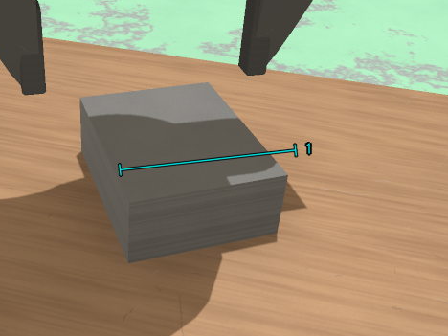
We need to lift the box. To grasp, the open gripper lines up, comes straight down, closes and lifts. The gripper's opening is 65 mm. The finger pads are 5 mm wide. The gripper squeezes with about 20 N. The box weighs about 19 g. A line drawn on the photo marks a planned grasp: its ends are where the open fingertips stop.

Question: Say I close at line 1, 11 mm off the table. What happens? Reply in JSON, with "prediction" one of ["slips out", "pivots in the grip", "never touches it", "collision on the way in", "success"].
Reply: {"prediction": "collision on the way in"}
